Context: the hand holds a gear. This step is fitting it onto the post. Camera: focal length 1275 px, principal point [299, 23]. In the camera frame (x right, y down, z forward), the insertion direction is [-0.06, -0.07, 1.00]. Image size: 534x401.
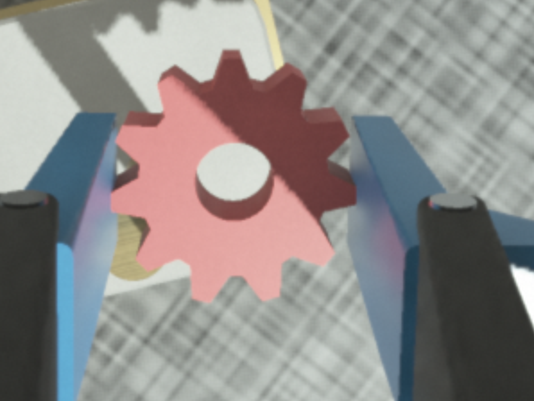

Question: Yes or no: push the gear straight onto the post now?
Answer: No. Move the gear 13.6 mm to the left and 11.3 mm toward the bottom of the picture. Then push it straight on.
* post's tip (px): [133, 246]
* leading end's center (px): [233, 163]
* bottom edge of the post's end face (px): [133, 281]
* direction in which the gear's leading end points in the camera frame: [-0.06, -0.07, 1.00]
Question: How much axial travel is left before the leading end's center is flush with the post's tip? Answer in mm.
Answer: Unclear when looking along the axis: roughly 0 to 9 mm. A look from the side would help.
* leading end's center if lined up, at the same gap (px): [133, 246]
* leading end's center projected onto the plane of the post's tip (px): [233, 163]
